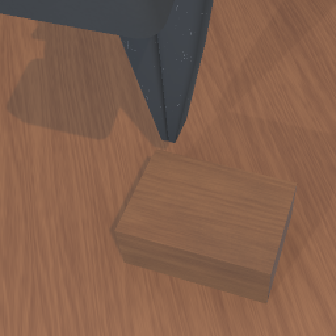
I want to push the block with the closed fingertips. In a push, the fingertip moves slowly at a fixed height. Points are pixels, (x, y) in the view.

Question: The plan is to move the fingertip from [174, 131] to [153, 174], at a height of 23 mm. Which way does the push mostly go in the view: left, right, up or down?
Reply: down

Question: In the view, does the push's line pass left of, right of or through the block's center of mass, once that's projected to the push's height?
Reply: Left of it

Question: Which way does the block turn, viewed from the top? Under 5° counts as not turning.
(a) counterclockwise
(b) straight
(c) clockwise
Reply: a
